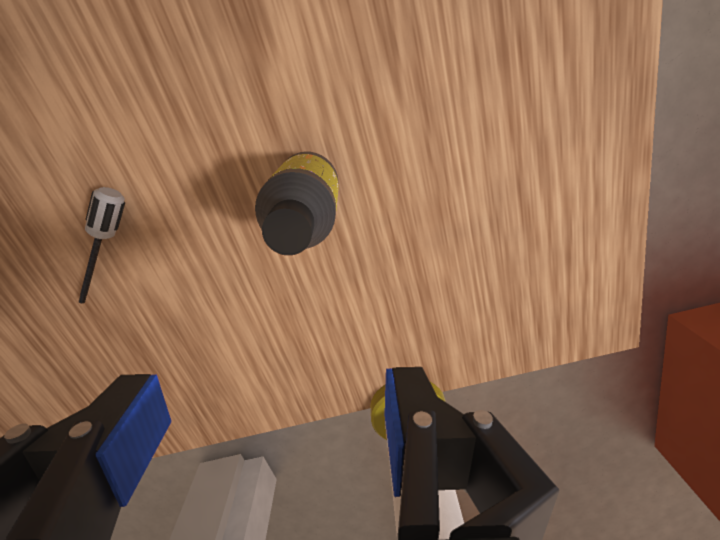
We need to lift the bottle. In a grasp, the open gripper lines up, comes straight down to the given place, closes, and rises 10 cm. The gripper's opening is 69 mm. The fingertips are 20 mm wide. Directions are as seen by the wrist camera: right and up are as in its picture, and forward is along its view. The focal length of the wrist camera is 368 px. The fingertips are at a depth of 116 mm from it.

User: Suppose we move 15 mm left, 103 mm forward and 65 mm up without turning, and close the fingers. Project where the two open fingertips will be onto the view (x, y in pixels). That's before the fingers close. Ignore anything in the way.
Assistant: (231, 227) and (348, 225)

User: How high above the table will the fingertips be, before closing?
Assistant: 116 mm

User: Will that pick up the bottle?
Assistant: Yes

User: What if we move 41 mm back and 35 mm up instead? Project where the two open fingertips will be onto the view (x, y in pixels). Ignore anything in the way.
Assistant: (59, 297) and (398, 290)

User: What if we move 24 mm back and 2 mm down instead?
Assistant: (113, 438) and (391, 430)

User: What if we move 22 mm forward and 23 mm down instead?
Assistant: (195, 440) and (381, 435)
